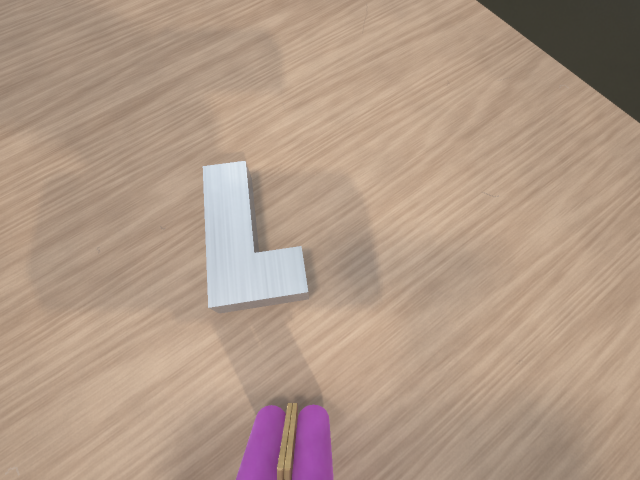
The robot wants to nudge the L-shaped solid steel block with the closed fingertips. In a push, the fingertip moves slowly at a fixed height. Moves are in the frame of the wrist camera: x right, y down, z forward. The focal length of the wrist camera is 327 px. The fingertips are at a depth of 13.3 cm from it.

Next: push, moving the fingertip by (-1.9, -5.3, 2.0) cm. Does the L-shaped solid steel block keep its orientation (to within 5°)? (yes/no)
yes
